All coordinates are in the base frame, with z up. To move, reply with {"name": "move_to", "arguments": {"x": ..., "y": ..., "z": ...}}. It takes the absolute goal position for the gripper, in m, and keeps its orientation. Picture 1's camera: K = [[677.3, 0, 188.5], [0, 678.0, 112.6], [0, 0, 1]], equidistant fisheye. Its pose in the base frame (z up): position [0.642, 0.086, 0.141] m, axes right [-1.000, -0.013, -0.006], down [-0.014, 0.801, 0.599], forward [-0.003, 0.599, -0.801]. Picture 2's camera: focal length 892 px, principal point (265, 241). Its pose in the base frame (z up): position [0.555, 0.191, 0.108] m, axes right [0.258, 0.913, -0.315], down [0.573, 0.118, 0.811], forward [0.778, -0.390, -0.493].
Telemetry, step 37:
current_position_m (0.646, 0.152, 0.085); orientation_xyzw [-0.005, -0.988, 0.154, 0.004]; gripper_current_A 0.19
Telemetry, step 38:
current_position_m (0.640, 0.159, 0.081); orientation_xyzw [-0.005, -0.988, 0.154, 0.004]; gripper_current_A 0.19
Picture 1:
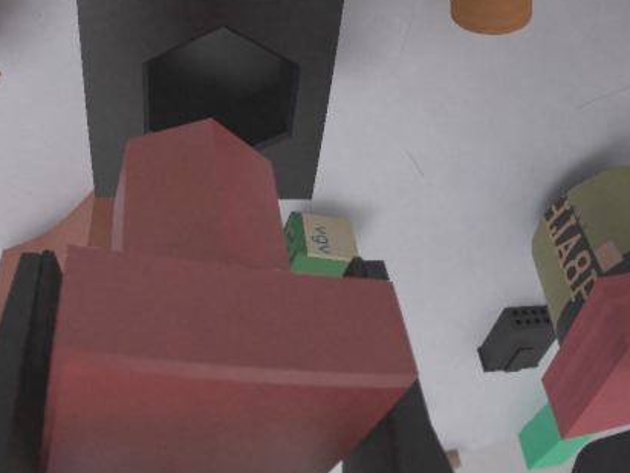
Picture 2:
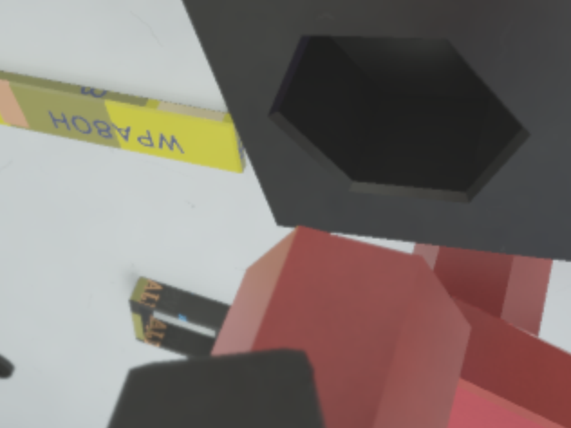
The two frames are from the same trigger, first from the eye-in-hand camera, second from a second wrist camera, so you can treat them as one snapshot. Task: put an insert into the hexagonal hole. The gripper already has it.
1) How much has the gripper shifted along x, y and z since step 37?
(-0.006, 0.007, -0.004)
